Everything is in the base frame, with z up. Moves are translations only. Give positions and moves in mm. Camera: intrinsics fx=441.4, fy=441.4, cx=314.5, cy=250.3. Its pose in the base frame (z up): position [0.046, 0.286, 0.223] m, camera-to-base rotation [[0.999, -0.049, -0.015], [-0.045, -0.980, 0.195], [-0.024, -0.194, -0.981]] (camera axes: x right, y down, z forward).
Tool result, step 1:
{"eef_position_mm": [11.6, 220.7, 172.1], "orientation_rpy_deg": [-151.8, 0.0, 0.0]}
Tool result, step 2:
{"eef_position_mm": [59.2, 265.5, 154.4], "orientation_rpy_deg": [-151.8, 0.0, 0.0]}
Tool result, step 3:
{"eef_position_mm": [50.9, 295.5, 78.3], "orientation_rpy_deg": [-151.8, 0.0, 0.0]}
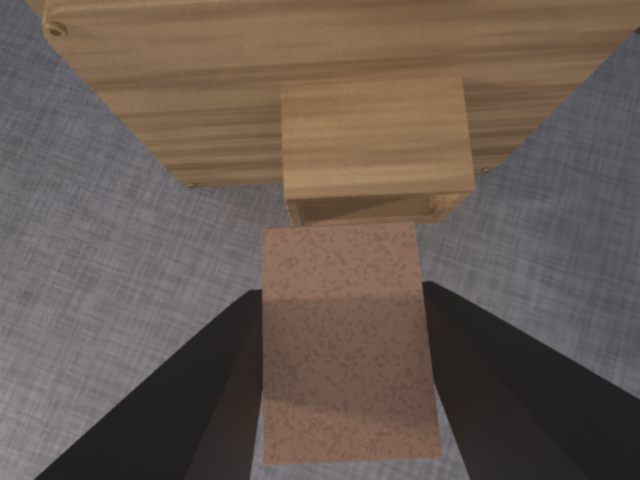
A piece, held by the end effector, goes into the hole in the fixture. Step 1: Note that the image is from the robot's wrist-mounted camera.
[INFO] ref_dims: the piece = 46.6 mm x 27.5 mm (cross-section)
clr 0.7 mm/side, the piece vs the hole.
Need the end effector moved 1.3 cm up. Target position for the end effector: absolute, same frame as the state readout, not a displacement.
[50.9, 295.5, 91.3]
